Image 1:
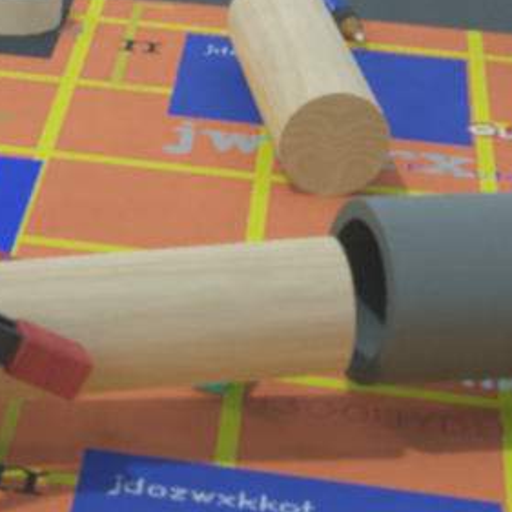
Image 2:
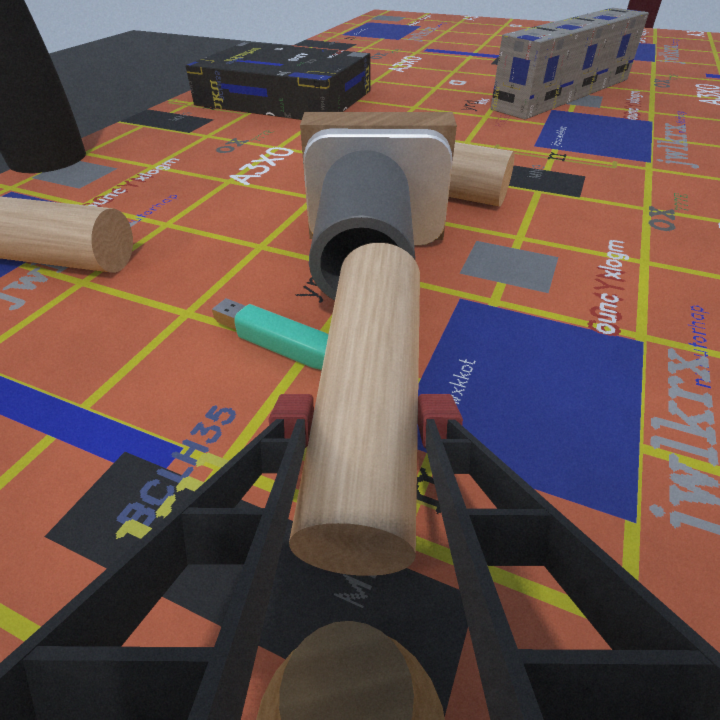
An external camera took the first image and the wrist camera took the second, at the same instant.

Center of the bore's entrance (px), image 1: [357, 291]
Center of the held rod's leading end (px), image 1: [333, 305]
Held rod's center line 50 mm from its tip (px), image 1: [85, 324]
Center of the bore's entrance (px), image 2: [361, 265]
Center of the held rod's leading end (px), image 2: [380, 276]
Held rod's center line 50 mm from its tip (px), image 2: [368, 387]
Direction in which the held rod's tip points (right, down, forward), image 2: [0.09, -0.73, 0.68]
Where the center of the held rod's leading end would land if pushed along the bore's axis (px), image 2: [380, 264]
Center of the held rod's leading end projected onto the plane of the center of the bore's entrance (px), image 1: [369, 303]
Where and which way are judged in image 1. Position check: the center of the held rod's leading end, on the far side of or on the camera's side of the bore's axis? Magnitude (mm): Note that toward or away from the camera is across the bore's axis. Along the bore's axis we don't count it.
Camera's side, 6.0 mm
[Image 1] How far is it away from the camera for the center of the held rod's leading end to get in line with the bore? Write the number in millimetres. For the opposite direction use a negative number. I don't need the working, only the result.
6.0
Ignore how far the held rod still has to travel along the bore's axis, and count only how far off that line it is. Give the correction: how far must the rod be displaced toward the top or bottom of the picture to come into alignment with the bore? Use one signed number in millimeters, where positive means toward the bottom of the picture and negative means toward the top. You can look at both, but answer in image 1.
-2.5 mm
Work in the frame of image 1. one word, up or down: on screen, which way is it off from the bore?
down
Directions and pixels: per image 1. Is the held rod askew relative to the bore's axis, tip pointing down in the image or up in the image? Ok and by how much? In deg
Up, 2°
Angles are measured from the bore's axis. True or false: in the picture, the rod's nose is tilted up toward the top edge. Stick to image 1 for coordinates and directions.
True
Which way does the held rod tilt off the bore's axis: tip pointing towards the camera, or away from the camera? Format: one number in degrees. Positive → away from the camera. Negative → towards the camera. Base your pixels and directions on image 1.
-5
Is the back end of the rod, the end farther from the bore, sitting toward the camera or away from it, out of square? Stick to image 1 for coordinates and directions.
Away from it
